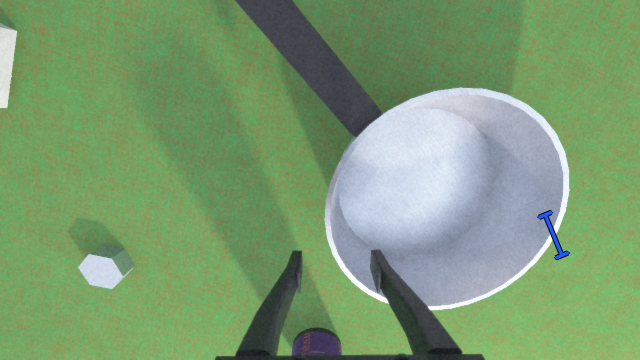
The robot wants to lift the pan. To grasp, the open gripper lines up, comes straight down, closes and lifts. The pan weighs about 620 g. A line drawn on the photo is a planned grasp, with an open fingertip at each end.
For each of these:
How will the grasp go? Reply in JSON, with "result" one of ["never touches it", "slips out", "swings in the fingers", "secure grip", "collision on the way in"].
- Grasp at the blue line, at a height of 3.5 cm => {"result": "collision on the way in"}
